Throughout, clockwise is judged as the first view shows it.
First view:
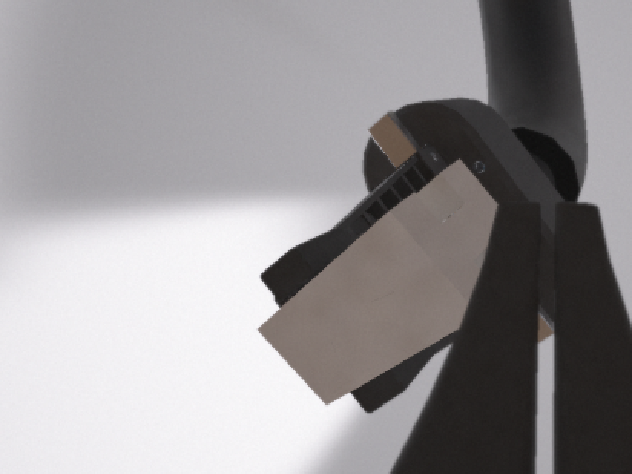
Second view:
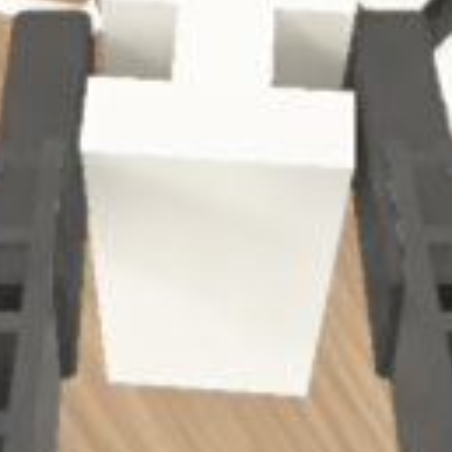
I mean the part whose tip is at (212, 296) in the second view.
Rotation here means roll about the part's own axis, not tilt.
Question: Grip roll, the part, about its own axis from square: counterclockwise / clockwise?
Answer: Counterclockwise
